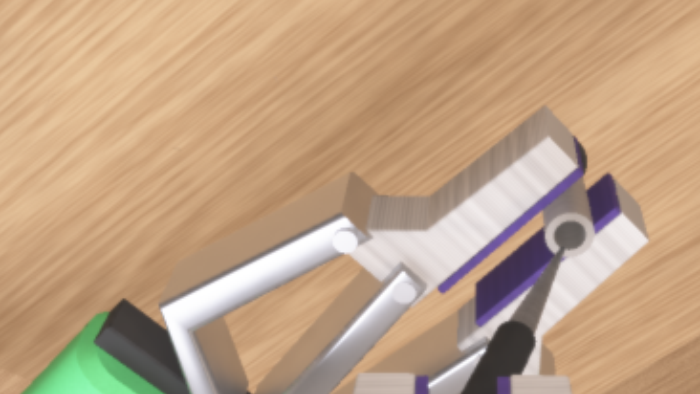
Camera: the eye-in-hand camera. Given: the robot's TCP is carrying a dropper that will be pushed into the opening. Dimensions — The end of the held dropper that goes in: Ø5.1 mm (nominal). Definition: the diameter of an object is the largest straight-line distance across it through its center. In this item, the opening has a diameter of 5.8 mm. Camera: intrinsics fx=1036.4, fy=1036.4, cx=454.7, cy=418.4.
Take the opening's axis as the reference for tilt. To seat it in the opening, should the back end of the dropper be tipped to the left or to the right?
right
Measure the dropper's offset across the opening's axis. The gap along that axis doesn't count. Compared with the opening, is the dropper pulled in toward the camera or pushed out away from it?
Pushed out
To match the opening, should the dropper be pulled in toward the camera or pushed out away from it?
Pulled in
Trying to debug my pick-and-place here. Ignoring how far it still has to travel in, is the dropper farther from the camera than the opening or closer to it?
Farther
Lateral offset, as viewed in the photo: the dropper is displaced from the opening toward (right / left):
Left
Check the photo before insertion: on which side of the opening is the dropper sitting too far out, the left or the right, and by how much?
The left, 1.7 mm
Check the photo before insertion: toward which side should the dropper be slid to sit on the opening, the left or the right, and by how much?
The right, 1.7 mm
